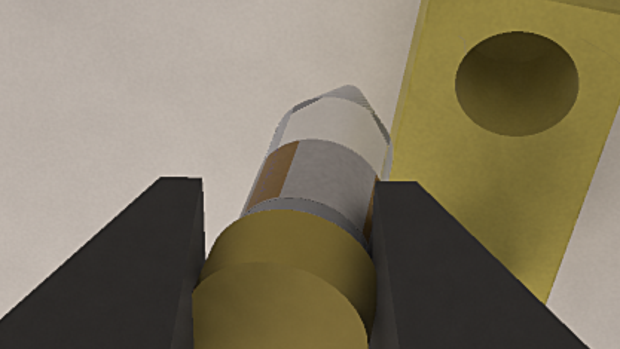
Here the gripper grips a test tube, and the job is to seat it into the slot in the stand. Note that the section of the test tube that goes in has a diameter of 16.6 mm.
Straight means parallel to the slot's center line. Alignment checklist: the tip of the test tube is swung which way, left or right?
right
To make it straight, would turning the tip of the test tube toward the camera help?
Yes
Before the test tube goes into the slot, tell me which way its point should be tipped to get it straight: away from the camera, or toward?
Toward
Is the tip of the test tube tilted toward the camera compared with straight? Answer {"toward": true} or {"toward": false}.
{"toward": false}
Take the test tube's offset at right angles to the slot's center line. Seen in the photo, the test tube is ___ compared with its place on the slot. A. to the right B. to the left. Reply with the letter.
B
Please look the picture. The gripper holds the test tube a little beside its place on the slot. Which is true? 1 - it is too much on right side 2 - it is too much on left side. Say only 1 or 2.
2
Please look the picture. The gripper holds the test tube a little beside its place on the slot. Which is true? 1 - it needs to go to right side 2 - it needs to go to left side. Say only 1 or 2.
1
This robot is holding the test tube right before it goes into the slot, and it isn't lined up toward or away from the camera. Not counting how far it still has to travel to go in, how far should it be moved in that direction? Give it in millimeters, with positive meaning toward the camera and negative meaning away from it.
+2.7 mm
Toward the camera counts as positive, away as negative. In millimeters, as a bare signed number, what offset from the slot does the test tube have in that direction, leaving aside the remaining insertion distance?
-2.7
